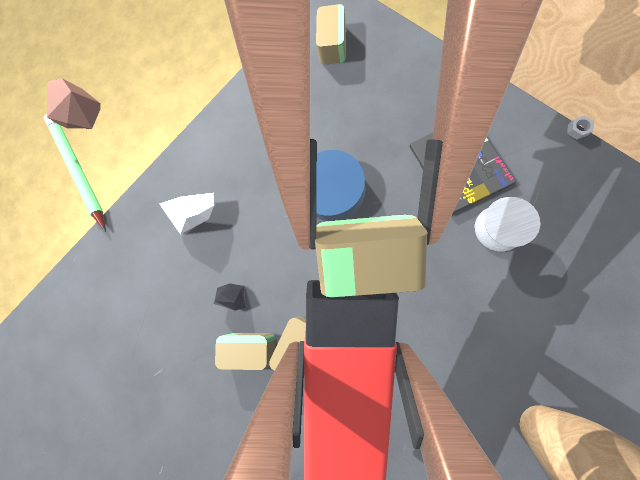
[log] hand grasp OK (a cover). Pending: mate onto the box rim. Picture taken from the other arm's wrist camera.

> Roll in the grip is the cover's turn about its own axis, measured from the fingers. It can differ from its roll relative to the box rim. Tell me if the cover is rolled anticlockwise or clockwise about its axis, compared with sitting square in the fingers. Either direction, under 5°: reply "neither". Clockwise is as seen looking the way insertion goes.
clockwise

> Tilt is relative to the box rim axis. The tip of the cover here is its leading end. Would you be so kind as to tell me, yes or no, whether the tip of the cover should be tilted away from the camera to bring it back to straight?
No

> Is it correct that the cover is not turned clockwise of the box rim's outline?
No

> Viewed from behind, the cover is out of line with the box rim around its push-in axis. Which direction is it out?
Clockwise

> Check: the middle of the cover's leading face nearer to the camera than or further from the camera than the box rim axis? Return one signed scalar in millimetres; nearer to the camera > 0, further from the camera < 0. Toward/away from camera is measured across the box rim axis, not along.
-1.5

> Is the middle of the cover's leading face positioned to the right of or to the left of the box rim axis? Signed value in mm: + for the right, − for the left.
7.1

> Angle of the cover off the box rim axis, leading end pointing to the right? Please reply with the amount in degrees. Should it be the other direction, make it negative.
5

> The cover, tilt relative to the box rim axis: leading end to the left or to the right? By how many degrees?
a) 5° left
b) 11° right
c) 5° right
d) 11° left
c

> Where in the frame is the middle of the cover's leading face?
(370, 278)

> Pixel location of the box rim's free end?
(350, 289)

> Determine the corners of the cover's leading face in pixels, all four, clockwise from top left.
(321, 268), (413, 261), (428, 290), (320, 298)

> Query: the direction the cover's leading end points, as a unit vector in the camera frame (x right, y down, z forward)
[0.10, 0.92, 0.39]

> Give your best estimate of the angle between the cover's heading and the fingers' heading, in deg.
7

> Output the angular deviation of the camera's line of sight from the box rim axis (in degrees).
67

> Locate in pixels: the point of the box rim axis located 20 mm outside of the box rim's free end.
(352, 238)

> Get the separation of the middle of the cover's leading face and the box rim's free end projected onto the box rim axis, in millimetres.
4.2

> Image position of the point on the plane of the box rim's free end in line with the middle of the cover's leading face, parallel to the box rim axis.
(369, 289)

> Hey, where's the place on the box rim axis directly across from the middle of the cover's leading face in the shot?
(351, 278)
